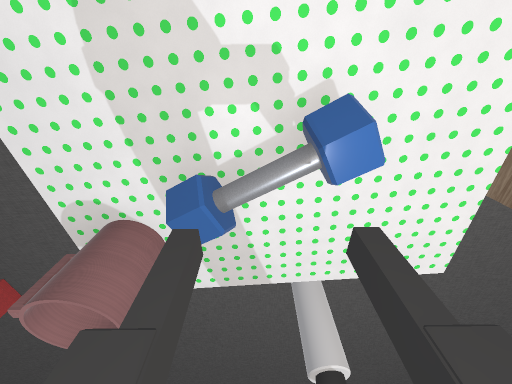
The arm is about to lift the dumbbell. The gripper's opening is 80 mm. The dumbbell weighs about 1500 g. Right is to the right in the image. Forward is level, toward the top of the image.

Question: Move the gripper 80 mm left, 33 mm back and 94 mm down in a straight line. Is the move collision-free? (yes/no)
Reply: no
